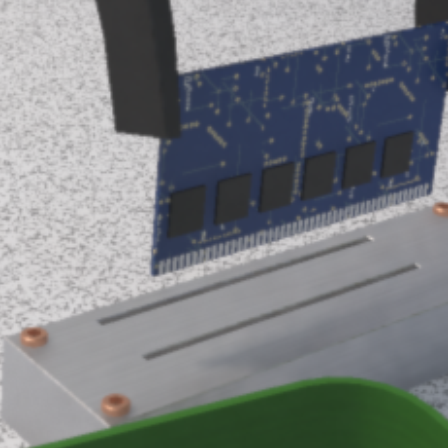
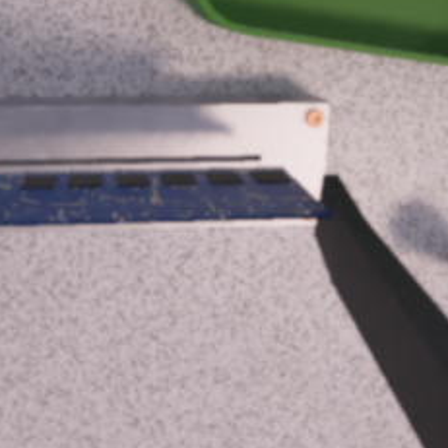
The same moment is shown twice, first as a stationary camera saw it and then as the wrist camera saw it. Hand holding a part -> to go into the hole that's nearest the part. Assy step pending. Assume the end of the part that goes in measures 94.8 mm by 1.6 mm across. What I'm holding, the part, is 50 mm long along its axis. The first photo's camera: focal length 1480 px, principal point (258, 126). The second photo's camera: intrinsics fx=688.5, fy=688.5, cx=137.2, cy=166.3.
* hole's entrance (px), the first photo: (291, 307)
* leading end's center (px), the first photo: (301, 231)
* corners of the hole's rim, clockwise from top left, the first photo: (148, 353), (410, 265), (415, 268), (153, 357)
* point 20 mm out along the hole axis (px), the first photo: (298, 240)
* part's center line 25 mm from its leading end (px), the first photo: (311, 142)
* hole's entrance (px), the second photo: (129, 160)
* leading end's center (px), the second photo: (138, 170)
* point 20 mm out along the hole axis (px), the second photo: (132, 175)
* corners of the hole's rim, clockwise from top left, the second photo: (0, 160), (256, 155), (255, 161), (1, 166)
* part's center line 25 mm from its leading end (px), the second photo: (142, 192)
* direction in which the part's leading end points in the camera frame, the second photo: [-0.05, -0.25, 0.97]
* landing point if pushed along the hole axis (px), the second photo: (134, 154)
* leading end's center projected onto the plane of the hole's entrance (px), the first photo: (292, 313)

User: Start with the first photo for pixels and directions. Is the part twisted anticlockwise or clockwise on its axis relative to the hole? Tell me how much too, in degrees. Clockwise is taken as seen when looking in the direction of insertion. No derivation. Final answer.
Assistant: 0°

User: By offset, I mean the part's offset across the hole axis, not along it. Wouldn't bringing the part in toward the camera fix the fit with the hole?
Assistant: No

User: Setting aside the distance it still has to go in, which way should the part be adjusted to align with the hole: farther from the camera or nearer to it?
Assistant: Farther

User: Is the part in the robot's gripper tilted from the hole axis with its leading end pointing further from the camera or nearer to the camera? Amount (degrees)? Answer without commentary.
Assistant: 0°
